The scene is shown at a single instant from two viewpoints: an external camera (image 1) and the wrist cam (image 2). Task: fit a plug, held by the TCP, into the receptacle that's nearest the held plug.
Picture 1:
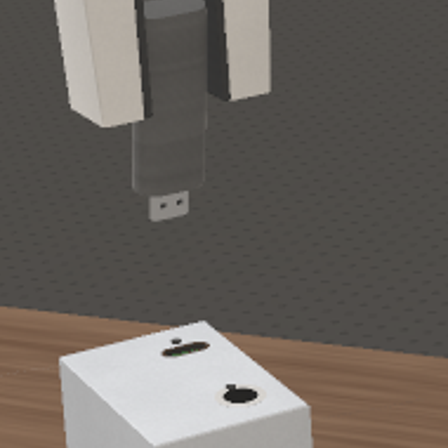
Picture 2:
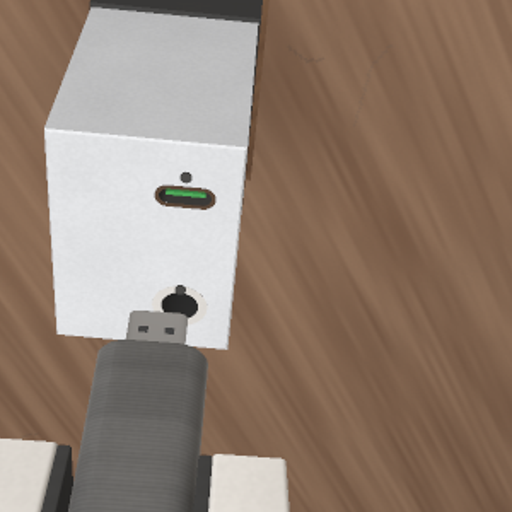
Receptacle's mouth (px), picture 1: [185, 349]
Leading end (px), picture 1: [168, 215]
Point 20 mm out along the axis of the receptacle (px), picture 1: [178, 257]
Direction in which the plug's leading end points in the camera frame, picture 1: [0.00, 0.91, 0.41]
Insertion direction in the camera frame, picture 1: [0.07, 0.95, 0.29]
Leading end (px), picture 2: [159, 315]
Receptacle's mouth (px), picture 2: [185, 197]
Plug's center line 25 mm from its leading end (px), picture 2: [136, 479]
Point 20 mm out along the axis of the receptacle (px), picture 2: [171, 279]
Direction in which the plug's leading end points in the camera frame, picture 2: [0.04, -0.72, 0.70]
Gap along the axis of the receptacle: 29 mm
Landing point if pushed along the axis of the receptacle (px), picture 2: [180, 191]
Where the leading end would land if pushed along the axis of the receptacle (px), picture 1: [179, 348]

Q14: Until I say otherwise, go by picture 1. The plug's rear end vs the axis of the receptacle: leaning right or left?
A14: Right

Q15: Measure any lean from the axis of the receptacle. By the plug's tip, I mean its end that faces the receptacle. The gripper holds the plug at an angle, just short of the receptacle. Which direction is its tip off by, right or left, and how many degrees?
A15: Left, 3.8 degrees

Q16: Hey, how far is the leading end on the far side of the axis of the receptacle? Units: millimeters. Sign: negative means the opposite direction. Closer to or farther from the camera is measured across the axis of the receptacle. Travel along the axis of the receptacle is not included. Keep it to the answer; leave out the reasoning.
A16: 1

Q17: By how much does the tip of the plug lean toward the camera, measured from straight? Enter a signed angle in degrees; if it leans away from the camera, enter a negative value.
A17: -7.1°

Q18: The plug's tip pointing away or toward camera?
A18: away
